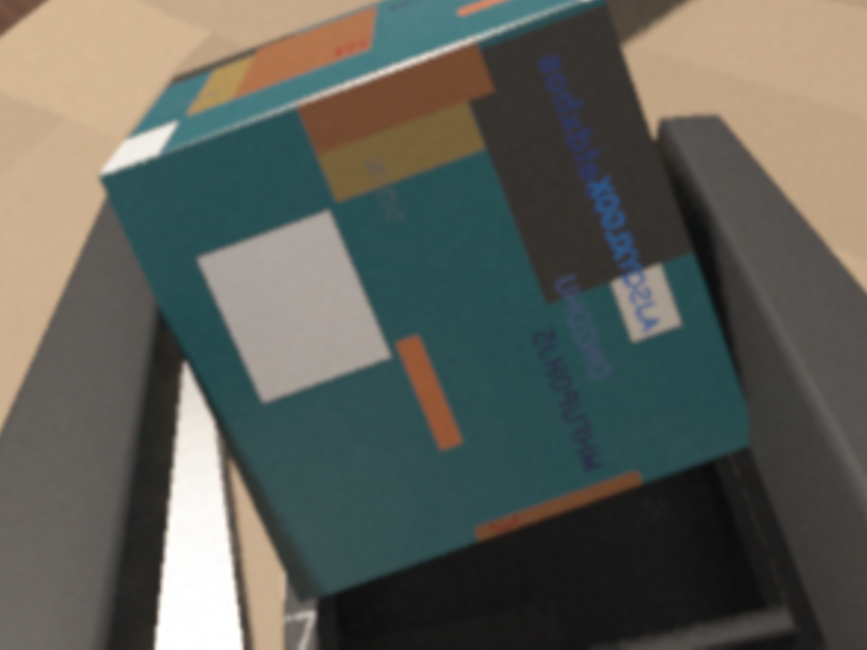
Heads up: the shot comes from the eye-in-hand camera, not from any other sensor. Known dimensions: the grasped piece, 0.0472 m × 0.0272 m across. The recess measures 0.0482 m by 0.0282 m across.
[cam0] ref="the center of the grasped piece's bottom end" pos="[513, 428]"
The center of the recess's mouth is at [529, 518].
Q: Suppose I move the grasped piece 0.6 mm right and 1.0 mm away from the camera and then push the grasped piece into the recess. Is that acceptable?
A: No. That move goes the wrong way. Tilt the grasped piece's upper end 13.3 degrees right and 25.2 degrees toward the camera, pivoting on its bottom. Shift the grasped piece 0.6 mm right and 1.0 mm toward the camera. Then push it straight in.
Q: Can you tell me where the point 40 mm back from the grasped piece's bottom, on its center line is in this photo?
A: [384, 107]
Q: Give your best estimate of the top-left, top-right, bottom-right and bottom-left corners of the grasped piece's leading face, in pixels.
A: [324, 417], [681, 289], [759, 443], [299, 605]
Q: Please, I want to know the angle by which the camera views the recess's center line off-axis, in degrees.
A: 22.5 degrees
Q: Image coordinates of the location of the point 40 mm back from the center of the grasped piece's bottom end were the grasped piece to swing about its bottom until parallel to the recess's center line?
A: [484, 195]
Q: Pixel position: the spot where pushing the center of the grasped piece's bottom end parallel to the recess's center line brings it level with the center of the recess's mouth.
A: [523, 510]
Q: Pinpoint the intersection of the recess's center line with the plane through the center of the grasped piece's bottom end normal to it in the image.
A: [519, 436]
